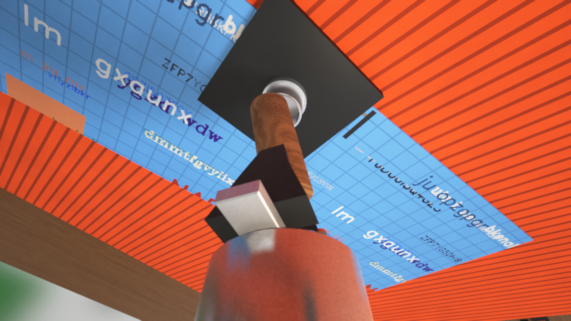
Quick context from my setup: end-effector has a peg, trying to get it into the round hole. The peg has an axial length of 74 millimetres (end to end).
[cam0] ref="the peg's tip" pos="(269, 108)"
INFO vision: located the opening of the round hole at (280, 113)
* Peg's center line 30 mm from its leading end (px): (275, 138)
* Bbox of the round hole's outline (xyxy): [261, 95, 299, 129]
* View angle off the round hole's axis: 32°
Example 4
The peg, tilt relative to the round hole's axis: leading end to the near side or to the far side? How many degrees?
Near side, 4°
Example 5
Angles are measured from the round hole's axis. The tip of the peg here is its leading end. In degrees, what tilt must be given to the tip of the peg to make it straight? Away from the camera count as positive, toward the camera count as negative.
+4°
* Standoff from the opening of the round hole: 7.6 mm
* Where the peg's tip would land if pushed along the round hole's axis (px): (271, 103)
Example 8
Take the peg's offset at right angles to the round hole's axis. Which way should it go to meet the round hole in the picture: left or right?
Right
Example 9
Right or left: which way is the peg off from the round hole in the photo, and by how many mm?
Left, 8.7 mm
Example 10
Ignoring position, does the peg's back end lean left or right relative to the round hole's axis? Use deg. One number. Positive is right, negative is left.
21
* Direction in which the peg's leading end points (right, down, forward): [-0.17, -0.76, 0.62]
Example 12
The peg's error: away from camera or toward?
Toward the camera.
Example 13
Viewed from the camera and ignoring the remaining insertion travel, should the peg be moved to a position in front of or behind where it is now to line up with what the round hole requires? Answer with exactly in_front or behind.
behind
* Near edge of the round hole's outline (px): (286, 96)
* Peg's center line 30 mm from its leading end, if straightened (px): (260, 132)
